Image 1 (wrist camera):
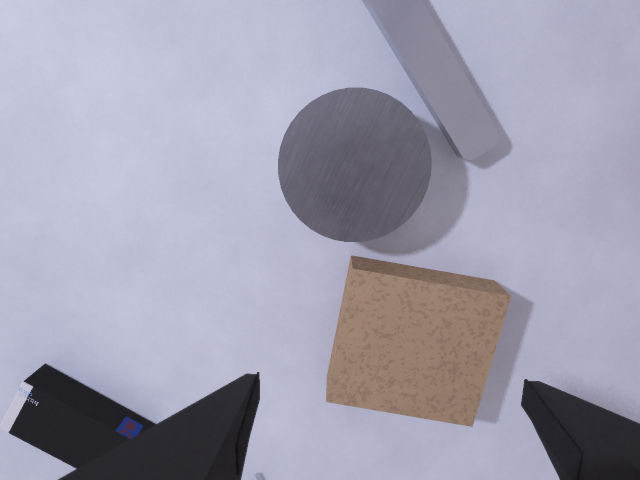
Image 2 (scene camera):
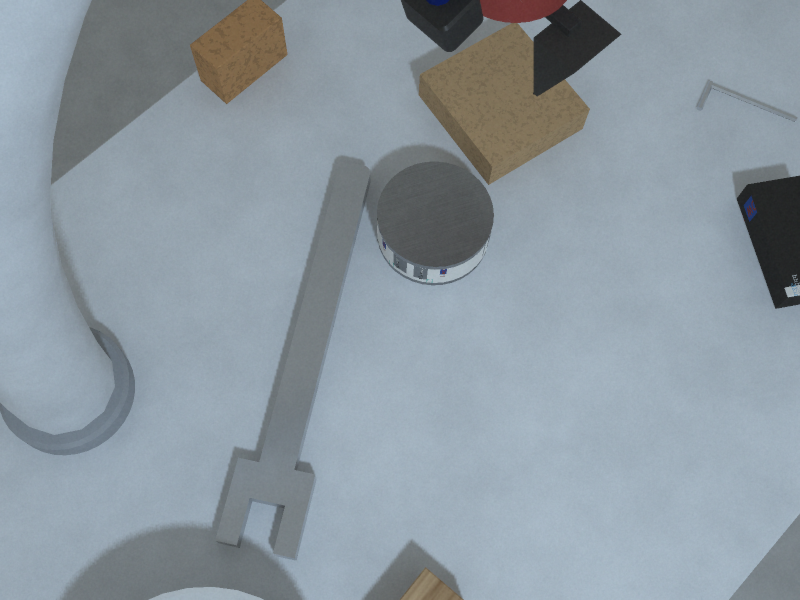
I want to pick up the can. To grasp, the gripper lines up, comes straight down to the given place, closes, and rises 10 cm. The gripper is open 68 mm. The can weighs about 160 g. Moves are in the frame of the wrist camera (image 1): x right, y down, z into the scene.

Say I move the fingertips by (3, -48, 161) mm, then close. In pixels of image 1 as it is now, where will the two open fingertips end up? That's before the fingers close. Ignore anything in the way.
(298, 224) and (409, 226)

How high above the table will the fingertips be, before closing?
15 mm

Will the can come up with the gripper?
No.

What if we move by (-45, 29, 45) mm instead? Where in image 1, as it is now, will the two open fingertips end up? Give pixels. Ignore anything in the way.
(152, 426) and (340, 431)

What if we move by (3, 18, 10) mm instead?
(277, 438) and (518, 445)

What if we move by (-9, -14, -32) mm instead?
(188, 365) and (548, 374)

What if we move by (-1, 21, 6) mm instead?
(258, 455) and (507, 462)

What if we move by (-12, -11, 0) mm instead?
(215, 343) and (477, 349)

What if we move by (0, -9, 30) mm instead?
(272, 327) and (481, 332)
